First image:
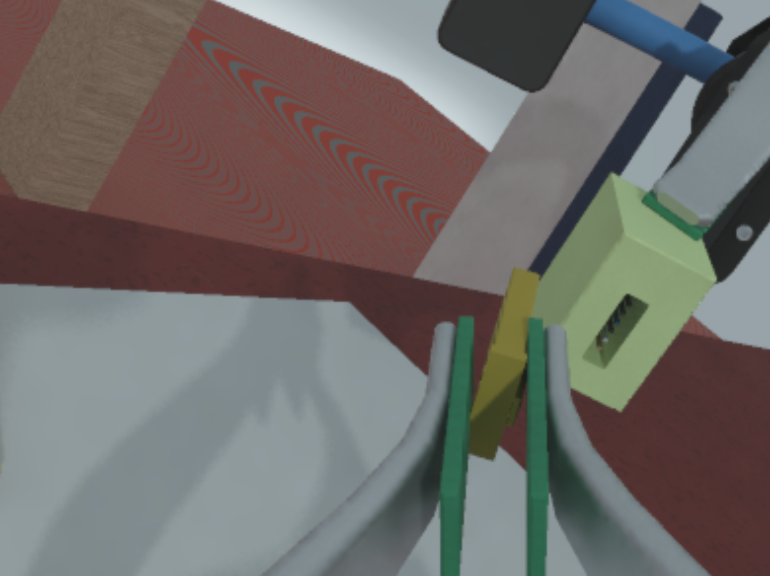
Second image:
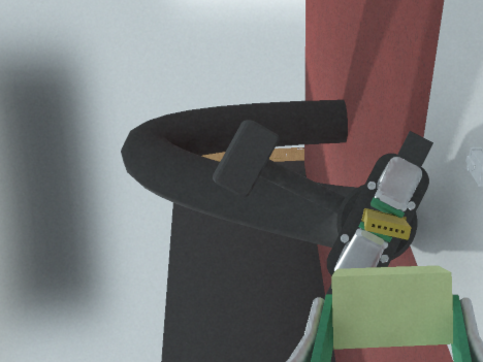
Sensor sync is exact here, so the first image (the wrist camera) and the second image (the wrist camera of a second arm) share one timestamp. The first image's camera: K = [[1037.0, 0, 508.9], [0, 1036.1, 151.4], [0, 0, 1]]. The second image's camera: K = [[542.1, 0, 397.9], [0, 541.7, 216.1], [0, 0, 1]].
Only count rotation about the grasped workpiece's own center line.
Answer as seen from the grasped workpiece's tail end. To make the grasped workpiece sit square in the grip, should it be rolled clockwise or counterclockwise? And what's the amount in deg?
14.6° counterclockwise
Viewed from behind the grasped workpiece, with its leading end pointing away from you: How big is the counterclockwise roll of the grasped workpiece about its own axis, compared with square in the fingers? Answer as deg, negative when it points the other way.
-14.6
